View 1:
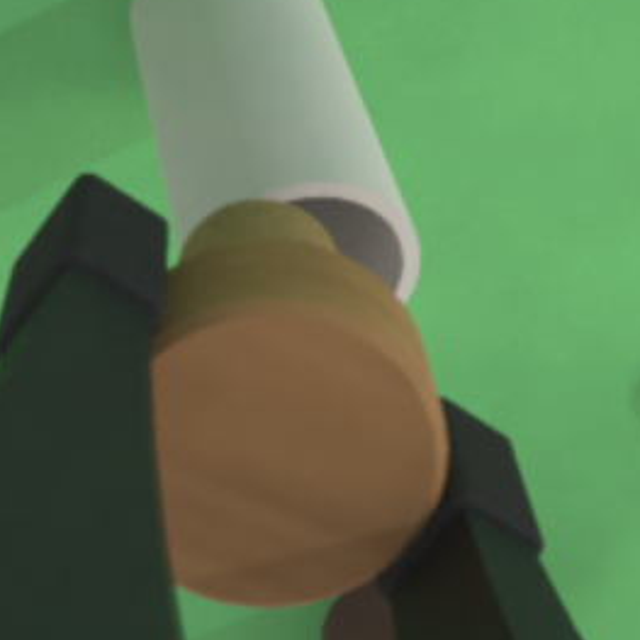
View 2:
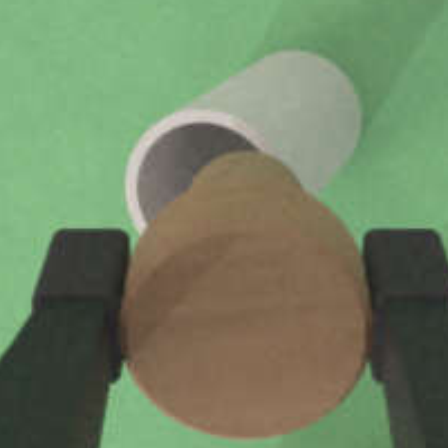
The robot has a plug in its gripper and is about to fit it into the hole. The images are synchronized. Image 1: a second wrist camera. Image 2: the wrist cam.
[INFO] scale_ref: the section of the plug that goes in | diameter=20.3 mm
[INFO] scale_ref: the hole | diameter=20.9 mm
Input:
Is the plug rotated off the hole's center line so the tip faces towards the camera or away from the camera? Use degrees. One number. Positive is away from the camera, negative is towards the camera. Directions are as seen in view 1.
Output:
17
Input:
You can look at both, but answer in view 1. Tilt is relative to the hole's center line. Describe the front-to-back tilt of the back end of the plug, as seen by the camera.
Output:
Leaning toward the camera
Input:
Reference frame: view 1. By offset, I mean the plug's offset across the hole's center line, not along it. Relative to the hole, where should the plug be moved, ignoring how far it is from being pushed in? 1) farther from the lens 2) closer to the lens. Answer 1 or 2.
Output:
1
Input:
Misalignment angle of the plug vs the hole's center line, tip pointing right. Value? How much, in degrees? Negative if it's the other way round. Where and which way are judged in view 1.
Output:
5
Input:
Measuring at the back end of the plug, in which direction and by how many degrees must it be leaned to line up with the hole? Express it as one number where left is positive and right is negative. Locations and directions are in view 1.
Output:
-5°
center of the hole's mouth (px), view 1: (305, 276)
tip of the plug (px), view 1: (258, 274)
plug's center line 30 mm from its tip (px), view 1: (268, 429)
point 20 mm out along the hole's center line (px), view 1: (348, 415)
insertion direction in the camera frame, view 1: [-0.18, -0.56, 0.81]
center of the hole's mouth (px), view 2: (205, 194)
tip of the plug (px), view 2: (246, 206)
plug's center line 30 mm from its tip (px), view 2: (246, 314)
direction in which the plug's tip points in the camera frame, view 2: [0.00, -0.41, 0.91]
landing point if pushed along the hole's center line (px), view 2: (253, 199)
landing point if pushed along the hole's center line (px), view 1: (252, 251)
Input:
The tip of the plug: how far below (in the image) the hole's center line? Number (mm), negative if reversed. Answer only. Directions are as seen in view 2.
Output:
0.1
